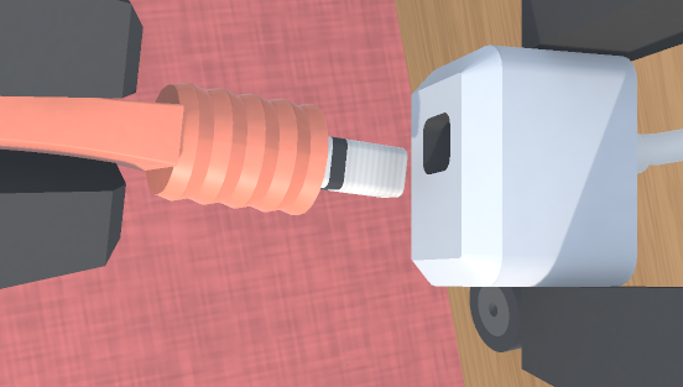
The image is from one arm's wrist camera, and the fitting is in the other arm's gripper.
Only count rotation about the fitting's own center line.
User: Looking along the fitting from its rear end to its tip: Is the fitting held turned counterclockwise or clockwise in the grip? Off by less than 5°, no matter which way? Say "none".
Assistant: counterclockwise
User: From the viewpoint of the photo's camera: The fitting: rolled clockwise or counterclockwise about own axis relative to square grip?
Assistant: counterclockwise
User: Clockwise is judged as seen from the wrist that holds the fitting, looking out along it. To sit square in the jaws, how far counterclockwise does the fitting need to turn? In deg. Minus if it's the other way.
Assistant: -30
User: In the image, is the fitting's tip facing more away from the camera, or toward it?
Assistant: away
